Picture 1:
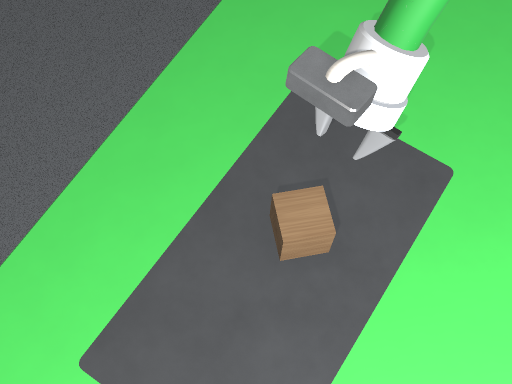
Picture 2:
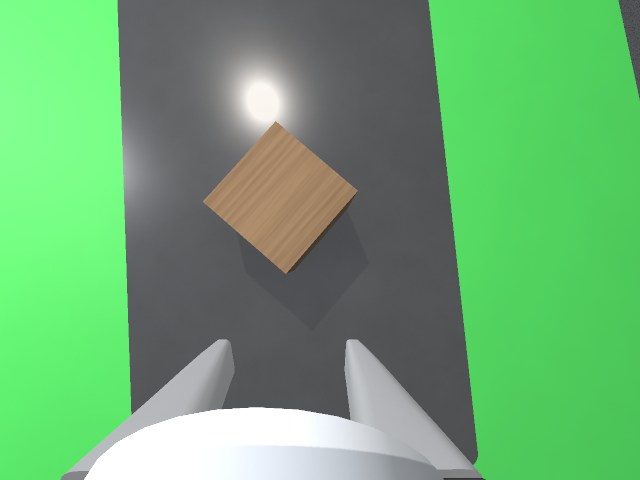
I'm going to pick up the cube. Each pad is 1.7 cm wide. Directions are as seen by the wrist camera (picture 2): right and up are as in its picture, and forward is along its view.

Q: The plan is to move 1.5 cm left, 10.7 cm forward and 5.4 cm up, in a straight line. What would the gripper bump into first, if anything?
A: The cube

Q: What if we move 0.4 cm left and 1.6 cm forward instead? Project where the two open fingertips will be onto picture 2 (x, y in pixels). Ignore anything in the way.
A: (234, 341) and (332, 340)

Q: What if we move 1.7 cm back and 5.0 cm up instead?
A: (217, 214) and (349, 214)
